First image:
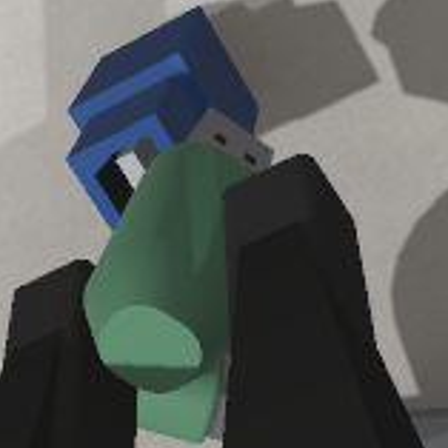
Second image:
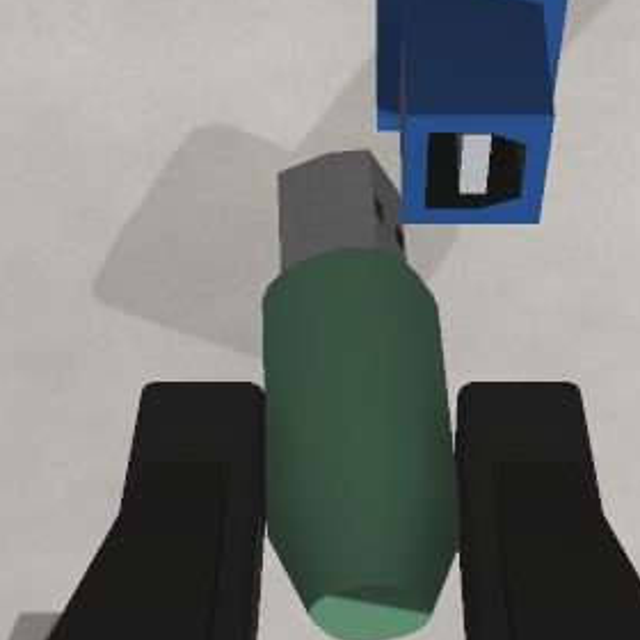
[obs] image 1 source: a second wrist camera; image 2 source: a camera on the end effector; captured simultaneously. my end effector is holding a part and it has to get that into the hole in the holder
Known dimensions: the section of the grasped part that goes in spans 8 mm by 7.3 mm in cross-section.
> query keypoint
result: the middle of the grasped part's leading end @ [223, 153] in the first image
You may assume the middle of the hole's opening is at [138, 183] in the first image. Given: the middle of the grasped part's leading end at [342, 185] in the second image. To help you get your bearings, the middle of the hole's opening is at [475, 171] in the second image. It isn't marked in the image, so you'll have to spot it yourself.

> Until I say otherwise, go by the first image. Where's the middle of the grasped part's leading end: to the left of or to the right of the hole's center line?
Right
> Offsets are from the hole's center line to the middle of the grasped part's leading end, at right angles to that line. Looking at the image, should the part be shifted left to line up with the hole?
Yes
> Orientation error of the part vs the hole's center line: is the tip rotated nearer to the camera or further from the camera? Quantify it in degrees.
2 degrees nearer
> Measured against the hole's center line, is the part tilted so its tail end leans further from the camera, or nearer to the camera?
Further
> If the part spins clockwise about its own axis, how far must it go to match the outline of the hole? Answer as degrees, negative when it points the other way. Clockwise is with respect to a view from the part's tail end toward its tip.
+27
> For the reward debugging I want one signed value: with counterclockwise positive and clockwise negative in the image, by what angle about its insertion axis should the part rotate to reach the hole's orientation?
-27°
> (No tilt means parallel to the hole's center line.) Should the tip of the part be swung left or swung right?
It should be swung left.
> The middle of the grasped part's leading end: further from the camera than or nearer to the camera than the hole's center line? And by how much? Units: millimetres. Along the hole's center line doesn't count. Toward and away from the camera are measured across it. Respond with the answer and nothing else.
7.4 mm nearer
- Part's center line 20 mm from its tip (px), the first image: [189, 242]
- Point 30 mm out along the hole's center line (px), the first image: [80, 324]
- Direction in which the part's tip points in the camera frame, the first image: [0.18, -0.47, 0.87]
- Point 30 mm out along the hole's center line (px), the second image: [495, 489]
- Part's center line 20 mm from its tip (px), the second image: [356, 391]
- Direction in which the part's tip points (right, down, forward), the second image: [-0.05, -0.82, 0.57]
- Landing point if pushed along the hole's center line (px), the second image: [343, 166]
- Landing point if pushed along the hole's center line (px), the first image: [225, 145]
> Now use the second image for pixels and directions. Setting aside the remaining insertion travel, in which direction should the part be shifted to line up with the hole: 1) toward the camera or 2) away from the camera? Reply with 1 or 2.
2
